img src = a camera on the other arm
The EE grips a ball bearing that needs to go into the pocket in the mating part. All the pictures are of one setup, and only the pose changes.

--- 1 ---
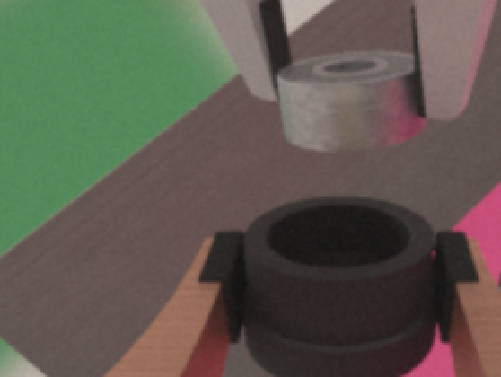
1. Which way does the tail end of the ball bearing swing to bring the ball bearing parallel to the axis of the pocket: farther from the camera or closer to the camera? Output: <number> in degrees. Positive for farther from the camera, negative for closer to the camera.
3

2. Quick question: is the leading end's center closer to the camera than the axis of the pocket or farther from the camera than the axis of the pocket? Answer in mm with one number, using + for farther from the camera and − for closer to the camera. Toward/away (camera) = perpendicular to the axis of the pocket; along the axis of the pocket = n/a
7.8

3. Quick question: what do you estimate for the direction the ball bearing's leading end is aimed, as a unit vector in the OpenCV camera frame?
[0.08, 0.90, 0.42]

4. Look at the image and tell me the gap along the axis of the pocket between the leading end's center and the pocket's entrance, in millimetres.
20.6 mm

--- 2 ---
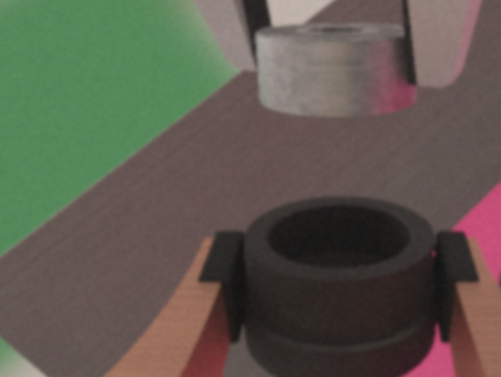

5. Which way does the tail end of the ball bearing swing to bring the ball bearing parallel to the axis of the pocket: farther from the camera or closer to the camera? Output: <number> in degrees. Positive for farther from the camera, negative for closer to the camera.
0

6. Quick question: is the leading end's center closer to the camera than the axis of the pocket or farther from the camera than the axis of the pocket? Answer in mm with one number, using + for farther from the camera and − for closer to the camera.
-0.1

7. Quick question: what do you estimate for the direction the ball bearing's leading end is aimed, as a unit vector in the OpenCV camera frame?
[0.00, 0.93, 0.37]

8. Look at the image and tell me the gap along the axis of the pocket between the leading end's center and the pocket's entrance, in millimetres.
28.3 mm

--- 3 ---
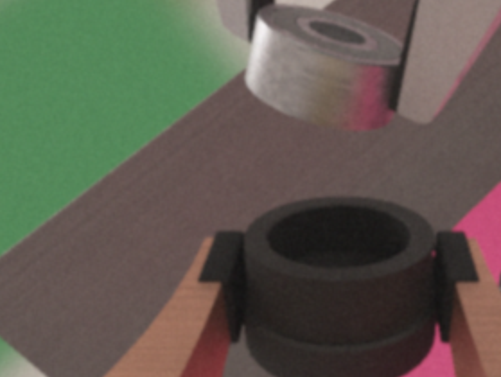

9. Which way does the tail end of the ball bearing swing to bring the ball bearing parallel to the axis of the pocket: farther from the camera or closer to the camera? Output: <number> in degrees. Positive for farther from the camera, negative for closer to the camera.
10

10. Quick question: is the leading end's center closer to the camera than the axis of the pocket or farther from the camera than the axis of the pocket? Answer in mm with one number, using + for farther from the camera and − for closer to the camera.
3.3

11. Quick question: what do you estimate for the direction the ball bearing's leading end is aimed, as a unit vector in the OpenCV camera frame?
[-0.28, 0.82, 0.49]

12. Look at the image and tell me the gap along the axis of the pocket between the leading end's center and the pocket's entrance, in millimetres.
28.3 mm

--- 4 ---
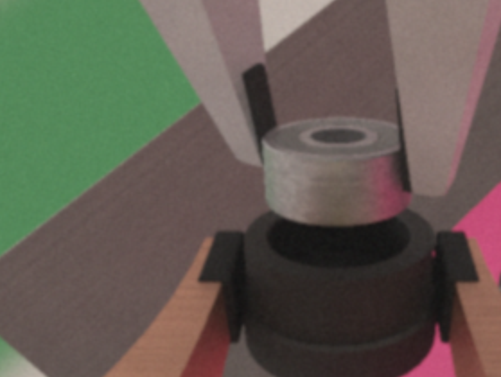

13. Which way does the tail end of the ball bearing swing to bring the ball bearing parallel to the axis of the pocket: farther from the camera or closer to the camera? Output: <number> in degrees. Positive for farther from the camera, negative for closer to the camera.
0

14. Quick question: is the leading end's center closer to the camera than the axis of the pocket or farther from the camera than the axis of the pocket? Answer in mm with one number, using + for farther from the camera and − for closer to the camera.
0.0

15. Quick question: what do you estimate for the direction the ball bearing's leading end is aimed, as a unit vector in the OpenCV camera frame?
[0.00, 0.93, 0.37]

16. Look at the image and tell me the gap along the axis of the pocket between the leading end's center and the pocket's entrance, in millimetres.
8.3 mm

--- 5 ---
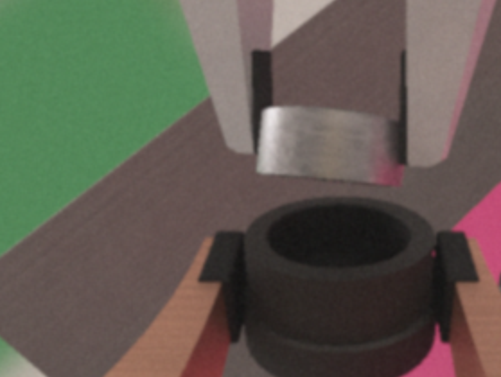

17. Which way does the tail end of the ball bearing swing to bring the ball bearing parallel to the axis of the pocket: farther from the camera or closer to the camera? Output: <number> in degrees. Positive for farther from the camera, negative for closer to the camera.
-22

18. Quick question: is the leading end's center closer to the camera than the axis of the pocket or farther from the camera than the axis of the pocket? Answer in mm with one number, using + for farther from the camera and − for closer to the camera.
1.0

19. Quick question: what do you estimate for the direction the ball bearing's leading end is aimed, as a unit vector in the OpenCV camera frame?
[-0.10, 1.00, -0.01]

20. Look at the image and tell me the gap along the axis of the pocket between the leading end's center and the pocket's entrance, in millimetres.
11.1 mm

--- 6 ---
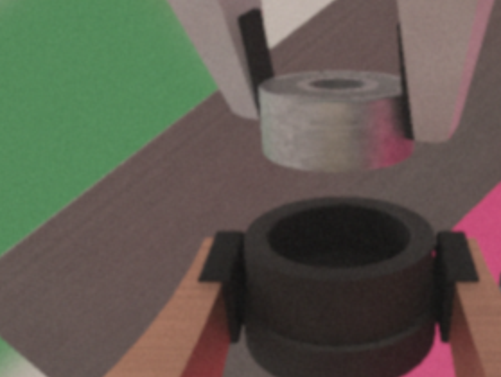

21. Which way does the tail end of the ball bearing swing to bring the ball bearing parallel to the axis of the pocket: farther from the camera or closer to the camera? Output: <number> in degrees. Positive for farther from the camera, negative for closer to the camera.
0

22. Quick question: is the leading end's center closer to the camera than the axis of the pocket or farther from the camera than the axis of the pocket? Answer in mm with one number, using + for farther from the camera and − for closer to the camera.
0.0

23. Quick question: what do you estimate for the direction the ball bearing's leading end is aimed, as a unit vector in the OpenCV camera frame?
[0.00, 0.93, 0.37]

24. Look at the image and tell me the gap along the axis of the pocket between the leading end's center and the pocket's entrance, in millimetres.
18.5 mm

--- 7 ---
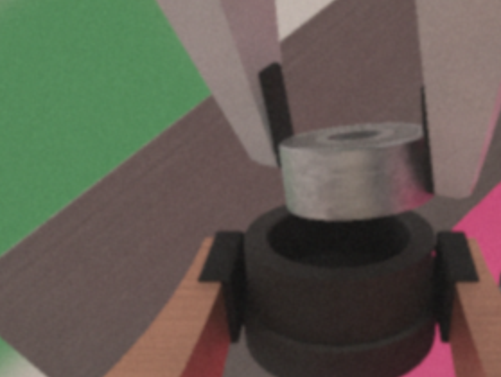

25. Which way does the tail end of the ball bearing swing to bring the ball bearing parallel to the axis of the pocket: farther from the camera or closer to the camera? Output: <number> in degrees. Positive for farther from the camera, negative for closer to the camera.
-7

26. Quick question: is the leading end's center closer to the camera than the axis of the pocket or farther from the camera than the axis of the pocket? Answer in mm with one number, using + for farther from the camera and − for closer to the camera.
-2.2

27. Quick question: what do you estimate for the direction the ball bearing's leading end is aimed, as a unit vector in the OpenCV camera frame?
[0.10, 0.96, 0.25]

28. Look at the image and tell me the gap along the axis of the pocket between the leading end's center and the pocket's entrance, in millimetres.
8.8 mm

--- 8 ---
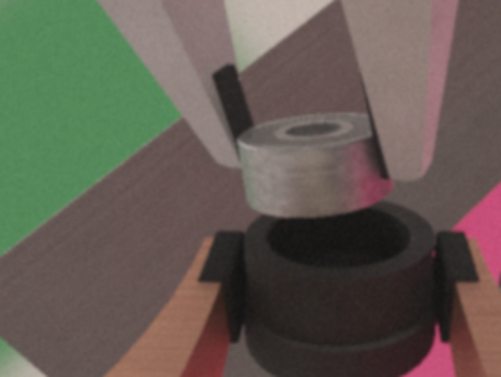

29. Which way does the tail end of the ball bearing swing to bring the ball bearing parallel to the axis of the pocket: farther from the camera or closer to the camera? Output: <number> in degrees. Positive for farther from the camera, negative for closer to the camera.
-2

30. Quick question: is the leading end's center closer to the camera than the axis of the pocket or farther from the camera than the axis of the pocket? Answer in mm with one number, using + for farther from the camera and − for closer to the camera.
-0.4

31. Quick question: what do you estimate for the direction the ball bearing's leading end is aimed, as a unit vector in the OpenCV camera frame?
[0.08, 0.94, 0.33]

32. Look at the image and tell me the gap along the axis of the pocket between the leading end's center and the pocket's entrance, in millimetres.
9.8 mm
